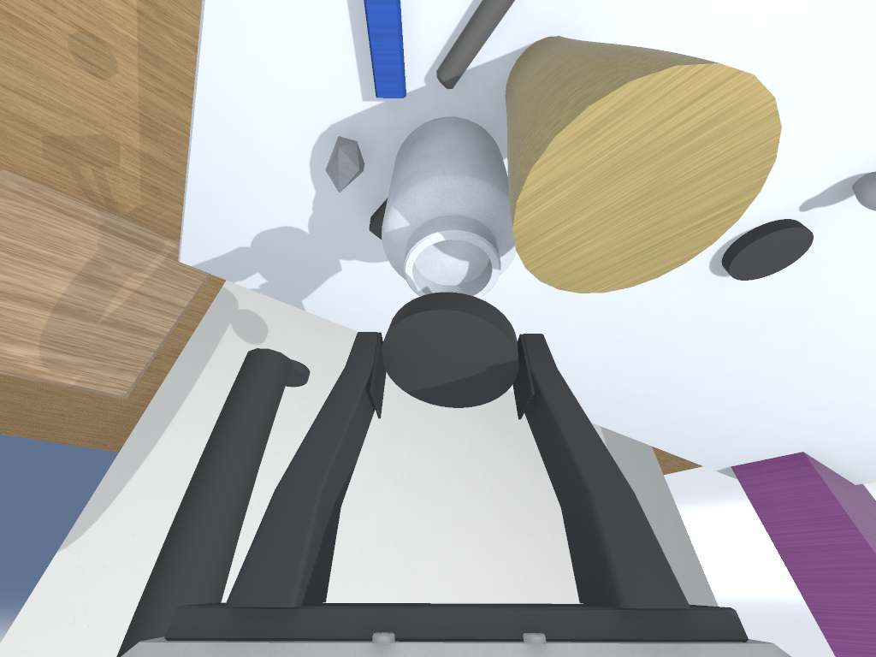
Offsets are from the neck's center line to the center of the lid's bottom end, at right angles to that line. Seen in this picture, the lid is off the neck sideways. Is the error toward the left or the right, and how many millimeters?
Toward the left, 1.5 mm

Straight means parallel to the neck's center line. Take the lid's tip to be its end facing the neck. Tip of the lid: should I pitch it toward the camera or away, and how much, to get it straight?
Toward, 11.6°

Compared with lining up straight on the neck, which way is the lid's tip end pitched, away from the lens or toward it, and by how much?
Away from the lens, 11.6°

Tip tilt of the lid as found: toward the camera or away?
As found, the tip is tilted 11.6° away from the camera.

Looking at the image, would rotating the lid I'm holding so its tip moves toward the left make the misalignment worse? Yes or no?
No
